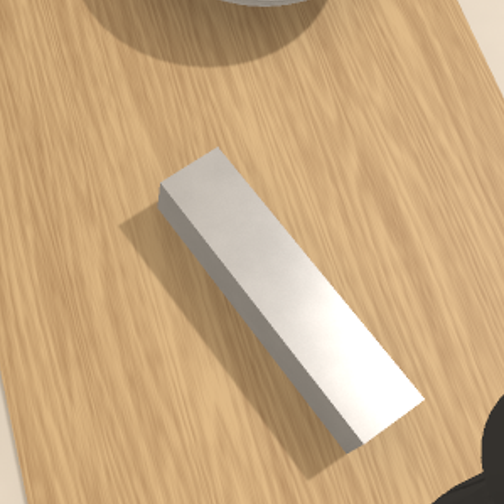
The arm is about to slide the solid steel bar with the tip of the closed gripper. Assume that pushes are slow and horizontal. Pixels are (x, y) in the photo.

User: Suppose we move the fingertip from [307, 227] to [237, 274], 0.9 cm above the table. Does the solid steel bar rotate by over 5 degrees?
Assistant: Yes.

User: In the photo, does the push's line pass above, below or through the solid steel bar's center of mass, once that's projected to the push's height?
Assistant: Above it

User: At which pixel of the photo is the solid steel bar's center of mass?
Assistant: [280, 295]

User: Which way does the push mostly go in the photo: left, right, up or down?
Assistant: left
